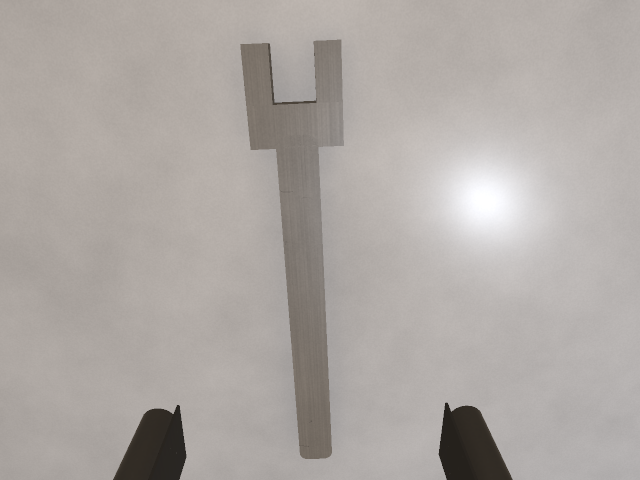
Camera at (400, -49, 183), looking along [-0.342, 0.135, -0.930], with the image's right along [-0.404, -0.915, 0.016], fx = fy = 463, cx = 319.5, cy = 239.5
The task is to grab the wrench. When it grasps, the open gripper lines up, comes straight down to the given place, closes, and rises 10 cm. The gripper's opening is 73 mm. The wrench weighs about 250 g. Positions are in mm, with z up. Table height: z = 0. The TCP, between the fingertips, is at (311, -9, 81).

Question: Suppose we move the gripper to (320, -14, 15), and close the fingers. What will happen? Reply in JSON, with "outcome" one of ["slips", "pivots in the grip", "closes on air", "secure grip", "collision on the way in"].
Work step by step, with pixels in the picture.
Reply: Open fingertips: (223, 289) and (403, 289)
Their height above the table: 15 mm
Way in: clear.
Between the pads: nothing. They close 6 mm short of it.
Answer: {"outcome": "closes on air"}

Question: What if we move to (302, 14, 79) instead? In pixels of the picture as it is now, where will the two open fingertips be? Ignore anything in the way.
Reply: (132, 471) and (376, 468)

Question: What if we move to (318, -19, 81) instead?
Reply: (200, 400) and (466, 397)
